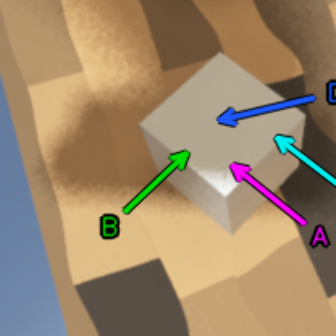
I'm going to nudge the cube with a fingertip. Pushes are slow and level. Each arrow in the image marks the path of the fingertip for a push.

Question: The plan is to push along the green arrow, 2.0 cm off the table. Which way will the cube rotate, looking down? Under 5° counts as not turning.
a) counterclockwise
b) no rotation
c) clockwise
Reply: c
